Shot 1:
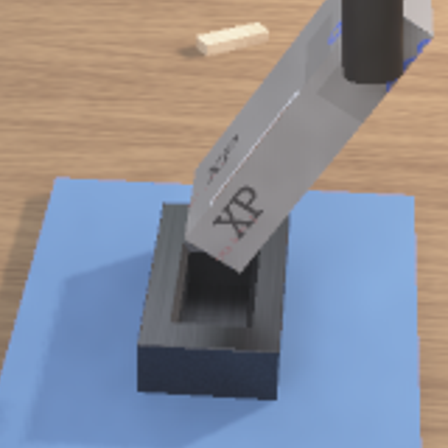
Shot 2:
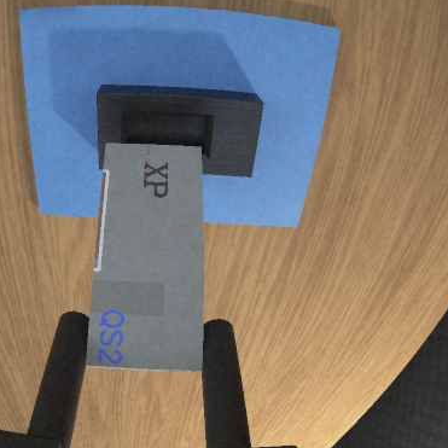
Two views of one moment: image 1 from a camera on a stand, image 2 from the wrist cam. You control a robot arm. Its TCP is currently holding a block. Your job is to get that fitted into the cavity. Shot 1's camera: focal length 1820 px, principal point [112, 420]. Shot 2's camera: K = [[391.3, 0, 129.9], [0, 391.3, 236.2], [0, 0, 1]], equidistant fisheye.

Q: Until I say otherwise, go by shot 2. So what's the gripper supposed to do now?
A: Swing the block's rear end 32° toward the camera, pivoting on its leading end. Shift the block 6.0 mm right. Then guide it straight in.

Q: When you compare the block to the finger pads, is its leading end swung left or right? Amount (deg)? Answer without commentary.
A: 0°

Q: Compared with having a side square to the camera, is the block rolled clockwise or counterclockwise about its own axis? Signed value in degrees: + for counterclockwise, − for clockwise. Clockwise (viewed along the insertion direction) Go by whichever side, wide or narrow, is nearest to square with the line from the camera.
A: 0
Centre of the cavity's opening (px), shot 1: [216, 283]
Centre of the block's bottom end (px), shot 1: [216, 220]
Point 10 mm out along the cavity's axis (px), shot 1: [217, 254]
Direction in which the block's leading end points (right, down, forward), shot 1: [-0.52, 0.64, 0.56]
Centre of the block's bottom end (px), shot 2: [153, 156]
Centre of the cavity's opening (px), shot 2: [166, 135]
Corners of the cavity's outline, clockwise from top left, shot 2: [125, 114], [209, 118], [205, 156], [125, 152]
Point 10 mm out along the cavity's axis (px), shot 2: [167, 143]
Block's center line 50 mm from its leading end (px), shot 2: [148, 271]
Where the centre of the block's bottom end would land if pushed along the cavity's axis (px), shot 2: [154, 134]
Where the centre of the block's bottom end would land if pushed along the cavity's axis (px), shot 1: [214, 294]
